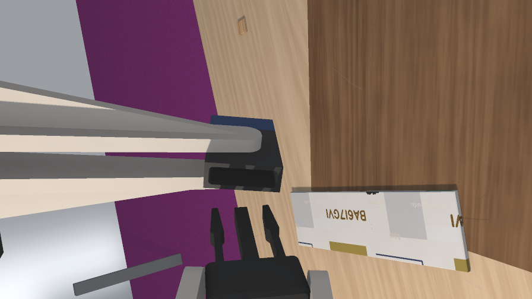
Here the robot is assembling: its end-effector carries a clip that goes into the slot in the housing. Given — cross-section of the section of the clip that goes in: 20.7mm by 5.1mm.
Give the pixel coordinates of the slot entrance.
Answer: (243, 177)
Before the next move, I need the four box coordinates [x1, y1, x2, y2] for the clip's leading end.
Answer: [211, 204, 268, 222]
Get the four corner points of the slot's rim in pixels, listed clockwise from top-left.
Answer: (208, 166), (278, 171), (276, 188), (207, 184)
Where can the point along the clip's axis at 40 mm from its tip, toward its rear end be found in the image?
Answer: (257, 295)
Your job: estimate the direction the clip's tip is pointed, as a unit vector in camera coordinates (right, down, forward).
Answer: [-0.16, -0.36, 0.92]
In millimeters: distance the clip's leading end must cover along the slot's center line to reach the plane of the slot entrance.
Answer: 1.1 mm
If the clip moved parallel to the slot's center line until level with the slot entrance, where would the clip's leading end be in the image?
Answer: (240, 211)
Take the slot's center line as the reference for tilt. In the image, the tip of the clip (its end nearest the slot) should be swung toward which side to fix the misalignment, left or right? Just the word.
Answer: right
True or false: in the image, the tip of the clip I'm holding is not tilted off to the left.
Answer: False
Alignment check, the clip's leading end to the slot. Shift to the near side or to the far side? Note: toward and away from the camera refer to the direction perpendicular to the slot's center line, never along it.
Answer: Near side
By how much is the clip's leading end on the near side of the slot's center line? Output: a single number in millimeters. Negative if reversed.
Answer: -12.6
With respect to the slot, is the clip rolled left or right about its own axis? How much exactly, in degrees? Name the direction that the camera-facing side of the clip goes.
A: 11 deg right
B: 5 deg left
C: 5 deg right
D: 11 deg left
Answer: B
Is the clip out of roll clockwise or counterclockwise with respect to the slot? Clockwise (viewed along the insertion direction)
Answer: Counterclockwise
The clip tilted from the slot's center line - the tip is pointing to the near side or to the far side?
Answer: Far side
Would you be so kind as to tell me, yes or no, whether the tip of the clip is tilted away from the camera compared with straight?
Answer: Yes
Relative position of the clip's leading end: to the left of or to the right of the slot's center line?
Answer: Left
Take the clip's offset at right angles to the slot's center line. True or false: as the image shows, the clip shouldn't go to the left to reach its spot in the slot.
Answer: True
